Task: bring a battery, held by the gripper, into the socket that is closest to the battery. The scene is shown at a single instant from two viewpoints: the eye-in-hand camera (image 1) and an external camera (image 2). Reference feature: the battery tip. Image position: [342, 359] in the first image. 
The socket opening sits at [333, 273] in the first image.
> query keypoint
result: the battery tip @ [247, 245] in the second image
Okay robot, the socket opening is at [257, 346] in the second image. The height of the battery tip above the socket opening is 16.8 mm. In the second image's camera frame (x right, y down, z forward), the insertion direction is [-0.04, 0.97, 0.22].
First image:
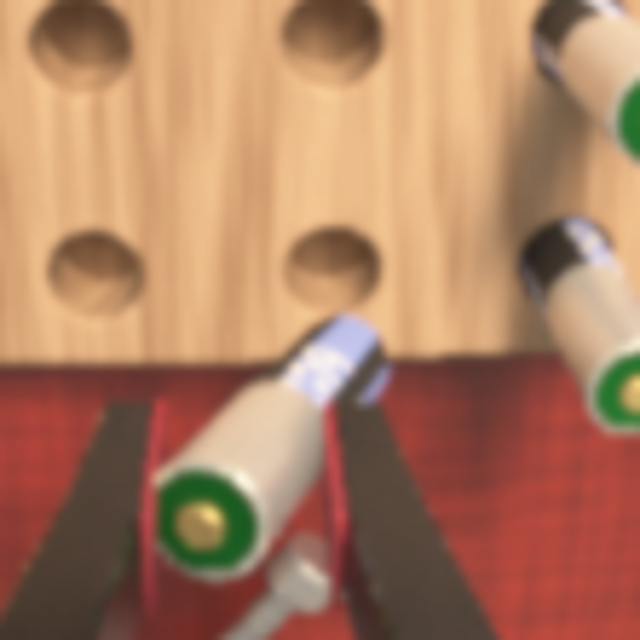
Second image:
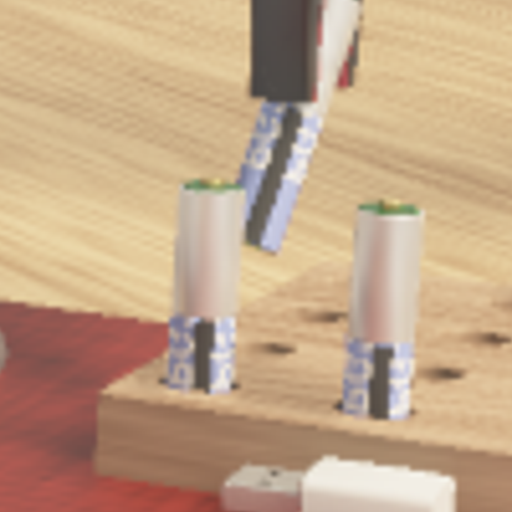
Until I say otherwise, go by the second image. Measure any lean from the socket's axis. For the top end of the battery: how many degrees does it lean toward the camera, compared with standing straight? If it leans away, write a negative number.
-15°
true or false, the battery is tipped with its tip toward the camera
true
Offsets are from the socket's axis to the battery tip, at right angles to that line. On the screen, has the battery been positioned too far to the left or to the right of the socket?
It has been positioned too far to the left.
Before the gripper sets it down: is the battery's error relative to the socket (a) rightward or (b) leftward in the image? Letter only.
b
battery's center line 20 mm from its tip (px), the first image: [290, 421]
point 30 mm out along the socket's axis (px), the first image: [352, 395]
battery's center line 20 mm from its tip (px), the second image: [286, 131]
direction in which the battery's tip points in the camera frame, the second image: [-0.32, 0.95, 0.00]
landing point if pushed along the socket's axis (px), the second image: [240, 344]
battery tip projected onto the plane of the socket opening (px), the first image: [333, 295]
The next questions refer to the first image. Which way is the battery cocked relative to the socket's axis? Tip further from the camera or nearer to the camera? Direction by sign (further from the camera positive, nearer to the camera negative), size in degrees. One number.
13
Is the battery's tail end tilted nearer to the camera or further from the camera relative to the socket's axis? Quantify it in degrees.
13° nearer
